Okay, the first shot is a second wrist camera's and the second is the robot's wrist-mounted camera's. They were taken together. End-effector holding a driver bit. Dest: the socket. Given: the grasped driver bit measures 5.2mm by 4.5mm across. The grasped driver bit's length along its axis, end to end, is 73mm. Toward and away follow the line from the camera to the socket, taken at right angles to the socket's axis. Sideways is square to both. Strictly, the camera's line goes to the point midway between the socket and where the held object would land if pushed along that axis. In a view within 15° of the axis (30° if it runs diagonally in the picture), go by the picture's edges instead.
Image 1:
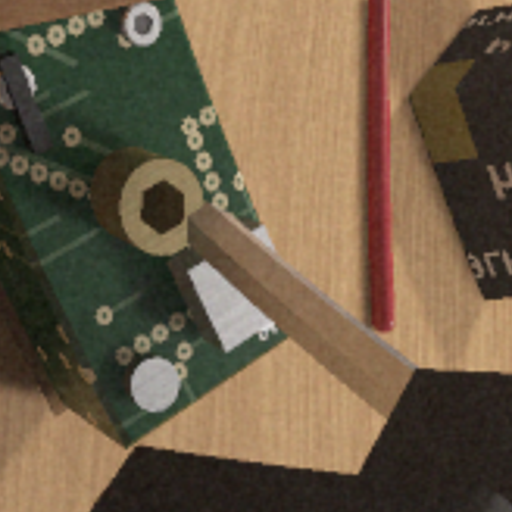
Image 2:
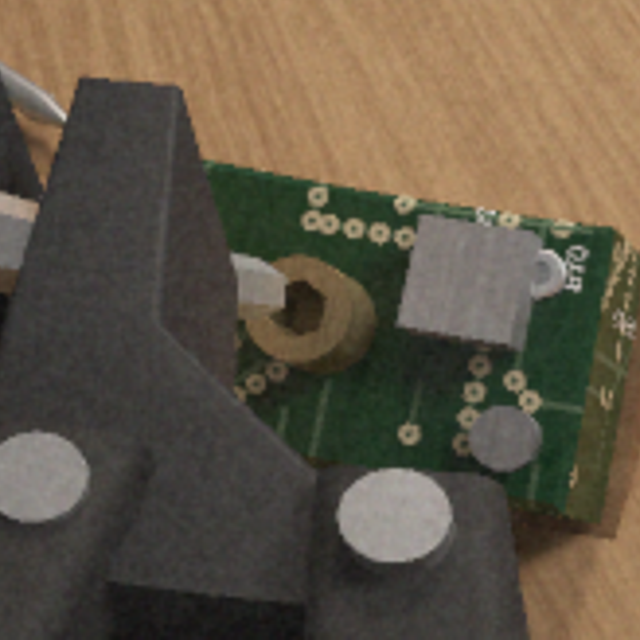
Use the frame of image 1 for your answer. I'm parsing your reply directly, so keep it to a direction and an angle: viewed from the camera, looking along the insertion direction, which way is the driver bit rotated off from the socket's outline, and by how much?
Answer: counterclockwise 8°
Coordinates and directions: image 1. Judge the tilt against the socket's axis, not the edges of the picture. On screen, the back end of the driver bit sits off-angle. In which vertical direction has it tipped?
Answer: Down
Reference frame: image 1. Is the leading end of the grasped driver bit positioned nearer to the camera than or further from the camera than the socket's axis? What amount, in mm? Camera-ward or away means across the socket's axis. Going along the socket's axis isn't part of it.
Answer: nearer, 0.1 mm
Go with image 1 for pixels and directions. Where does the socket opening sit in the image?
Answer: (162, 207)
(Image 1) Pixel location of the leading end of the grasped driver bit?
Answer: (206, 226)
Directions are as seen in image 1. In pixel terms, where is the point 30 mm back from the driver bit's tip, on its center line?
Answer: (375, 371)
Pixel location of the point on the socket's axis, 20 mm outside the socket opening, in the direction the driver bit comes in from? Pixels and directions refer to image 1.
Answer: (265, 248)
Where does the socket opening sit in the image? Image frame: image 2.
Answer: (297, 308)
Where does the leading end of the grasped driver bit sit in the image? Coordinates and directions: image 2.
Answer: (259, 289)
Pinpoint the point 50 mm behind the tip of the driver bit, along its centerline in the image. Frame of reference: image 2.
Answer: (63, 255)
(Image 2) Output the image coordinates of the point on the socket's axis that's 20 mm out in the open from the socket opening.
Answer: (210, 261)
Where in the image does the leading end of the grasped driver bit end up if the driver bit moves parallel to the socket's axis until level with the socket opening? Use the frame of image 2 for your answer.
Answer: (296, 309)
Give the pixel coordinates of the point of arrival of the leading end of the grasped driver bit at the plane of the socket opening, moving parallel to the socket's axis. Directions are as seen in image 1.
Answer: (161, 207)
